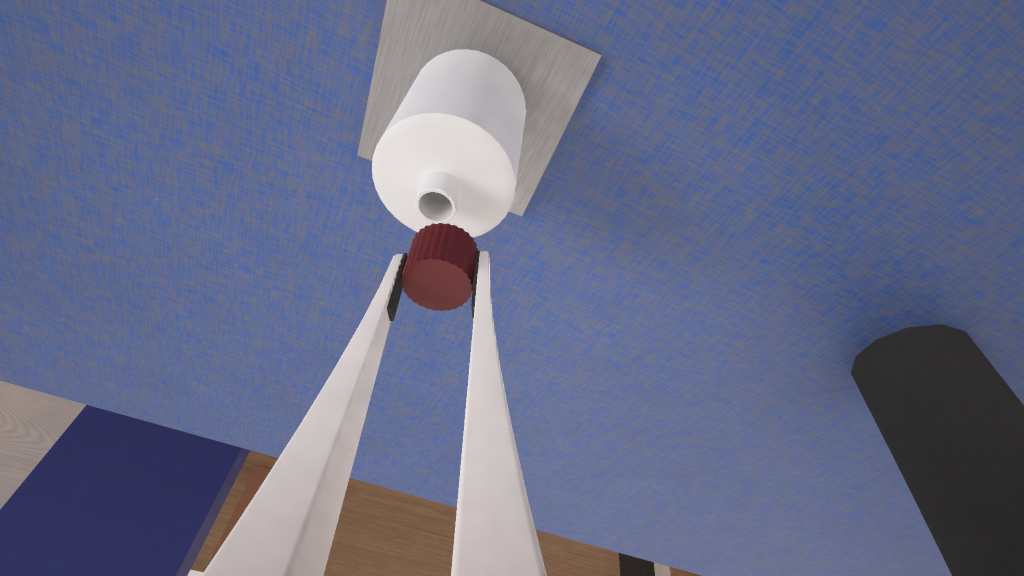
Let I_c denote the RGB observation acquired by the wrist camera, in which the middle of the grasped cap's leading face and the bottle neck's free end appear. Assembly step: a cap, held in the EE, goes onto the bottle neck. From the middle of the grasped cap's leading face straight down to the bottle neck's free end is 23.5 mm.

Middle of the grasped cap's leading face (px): (445, 249)
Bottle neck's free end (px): (435, 206)
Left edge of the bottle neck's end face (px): (415, 200)
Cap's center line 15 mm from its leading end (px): (438, 280)
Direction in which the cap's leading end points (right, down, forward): [0.05, -0.69, 0.72]
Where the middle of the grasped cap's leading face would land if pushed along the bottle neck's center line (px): (456, 210)
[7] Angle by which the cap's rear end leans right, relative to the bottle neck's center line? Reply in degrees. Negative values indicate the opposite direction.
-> 2
